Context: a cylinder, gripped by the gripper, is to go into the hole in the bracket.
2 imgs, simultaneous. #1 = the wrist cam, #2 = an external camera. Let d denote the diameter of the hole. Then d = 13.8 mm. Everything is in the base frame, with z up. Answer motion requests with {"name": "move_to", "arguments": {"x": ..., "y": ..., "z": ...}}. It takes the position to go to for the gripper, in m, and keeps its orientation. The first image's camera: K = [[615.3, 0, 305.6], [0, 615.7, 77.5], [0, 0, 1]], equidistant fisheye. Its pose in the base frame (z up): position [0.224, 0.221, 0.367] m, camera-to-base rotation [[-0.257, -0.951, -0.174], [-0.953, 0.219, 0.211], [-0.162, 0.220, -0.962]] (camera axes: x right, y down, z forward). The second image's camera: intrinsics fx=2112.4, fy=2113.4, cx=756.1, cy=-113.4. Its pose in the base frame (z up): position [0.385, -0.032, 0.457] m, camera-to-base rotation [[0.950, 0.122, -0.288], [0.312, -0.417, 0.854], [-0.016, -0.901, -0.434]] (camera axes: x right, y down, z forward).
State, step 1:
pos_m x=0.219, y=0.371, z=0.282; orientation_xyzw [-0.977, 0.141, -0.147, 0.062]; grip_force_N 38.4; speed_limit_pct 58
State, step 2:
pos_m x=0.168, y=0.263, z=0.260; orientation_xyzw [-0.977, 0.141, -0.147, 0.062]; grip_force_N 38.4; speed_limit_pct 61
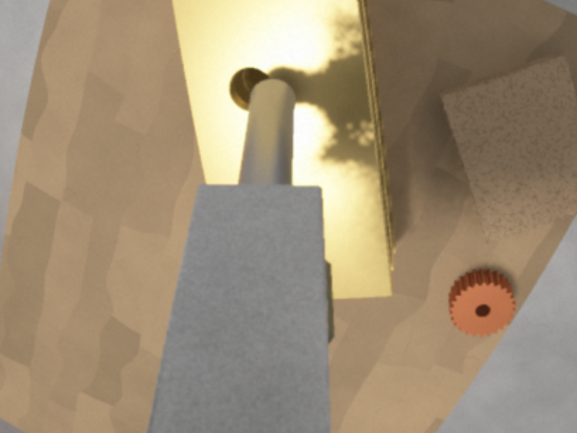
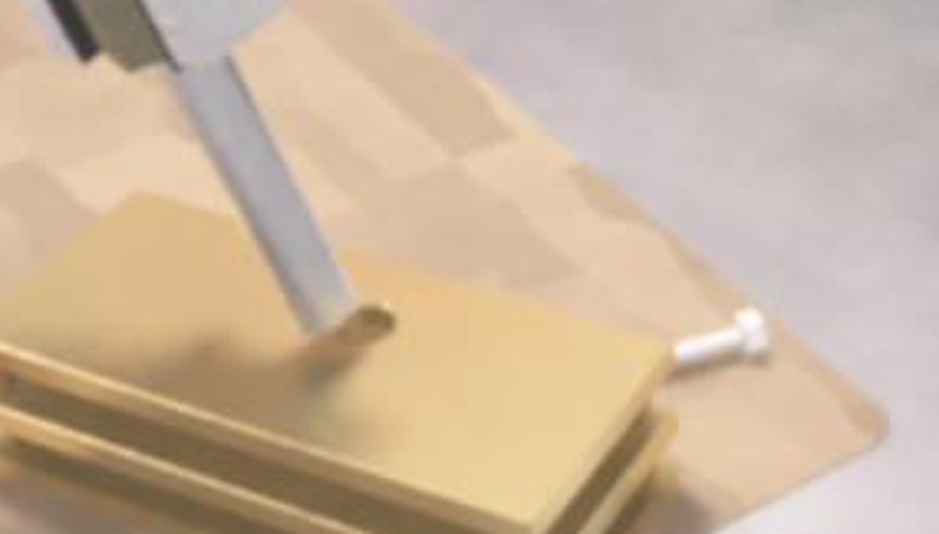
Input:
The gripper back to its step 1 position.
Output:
{"name": "move_to", "arguments": {"x": 0.219, "y": 0.371, "z": 0.282}}

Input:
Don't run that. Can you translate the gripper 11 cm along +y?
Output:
{"name": "move_to", "arguments": {"x": 0.168, "y": 0.373, "z": 0.260}}

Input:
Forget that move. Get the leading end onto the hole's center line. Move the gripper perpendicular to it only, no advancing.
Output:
{"name": "move_to", "arguments": {"x": 0.170, "y": 0.271, "z": 0.260}}
